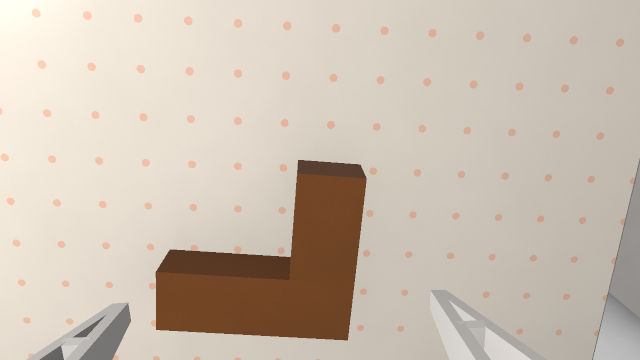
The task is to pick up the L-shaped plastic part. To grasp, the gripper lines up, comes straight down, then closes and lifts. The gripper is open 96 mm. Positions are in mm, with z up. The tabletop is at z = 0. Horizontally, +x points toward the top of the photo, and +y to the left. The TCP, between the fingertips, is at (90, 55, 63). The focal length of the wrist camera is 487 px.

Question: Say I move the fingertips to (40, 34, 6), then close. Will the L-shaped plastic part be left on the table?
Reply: Yes.
